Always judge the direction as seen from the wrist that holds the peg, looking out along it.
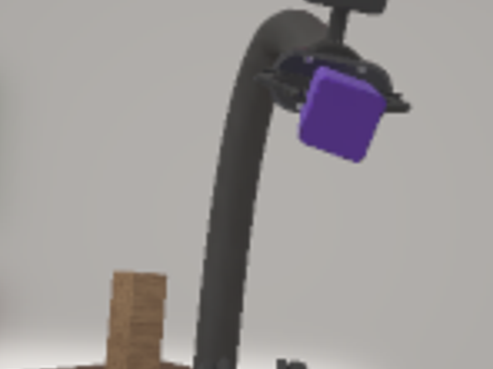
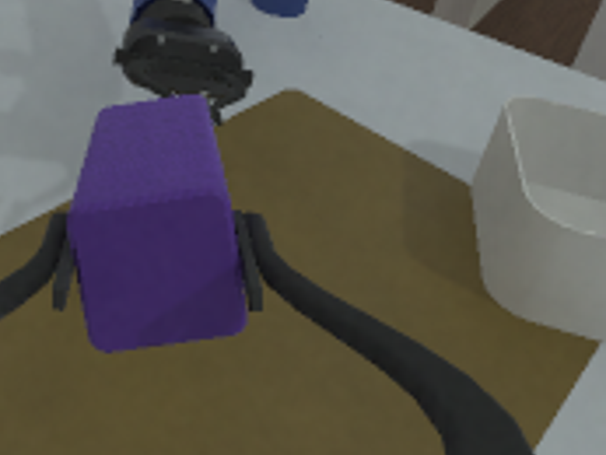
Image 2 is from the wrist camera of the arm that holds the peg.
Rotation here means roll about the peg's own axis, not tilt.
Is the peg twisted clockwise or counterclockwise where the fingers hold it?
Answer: Counterclockwise

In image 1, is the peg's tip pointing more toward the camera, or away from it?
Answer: Toward

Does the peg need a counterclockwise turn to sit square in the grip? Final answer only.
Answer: No
